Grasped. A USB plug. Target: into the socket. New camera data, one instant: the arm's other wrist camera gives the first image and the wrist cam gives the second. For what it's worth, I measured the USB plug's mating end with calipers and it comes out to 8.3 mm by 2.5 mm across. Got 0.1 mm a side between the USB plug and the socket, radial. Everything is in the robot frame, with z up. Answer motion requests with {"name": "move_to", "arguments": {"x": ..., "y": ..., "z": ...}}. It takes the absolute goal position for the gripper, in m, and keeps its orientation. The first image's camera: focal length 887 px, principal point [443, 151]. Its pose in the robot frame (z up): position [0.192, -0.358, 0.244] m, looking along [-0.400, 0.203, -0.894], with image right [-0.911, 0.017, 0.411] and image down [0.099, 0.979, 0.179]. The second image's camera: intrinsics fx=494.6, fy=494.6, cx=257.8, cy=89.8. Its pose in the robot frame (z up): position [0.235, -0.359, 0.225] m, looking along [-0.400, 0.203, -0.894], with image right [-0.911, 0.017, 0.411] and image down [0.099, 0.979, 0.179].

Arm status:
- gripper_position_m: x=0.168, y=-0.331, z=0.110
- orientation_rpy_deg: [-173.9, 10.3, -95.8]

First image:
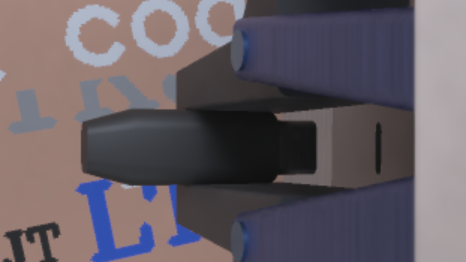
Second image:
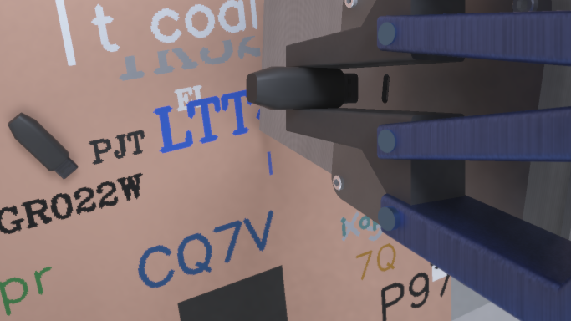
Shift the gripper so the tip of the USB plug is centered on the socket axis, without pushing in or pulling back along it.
{"name": "move_to", "arguments": {"x": 0.168, "y": -0.330, "z": 0.110}}
